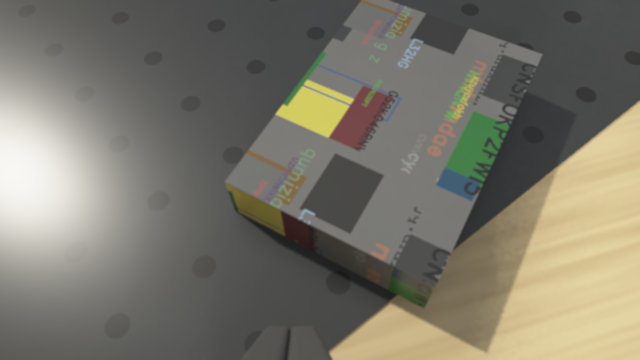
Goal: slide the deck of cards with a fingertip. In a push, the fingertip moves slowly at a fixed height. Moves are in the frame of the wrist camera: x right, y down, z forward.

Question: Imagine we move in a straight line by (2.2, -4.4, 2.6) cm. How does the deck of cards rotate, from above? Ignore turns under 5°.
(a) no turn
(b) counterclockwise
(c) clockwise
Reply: a

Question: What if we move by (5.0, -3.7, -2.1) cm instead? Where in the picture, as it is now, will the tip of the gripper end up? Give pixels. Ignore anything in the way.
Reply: (507, 206)

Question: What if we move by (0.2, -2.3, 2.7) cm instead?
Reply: (301, 244)

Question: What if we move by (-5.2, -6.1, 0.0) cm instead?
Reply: (97, 113)
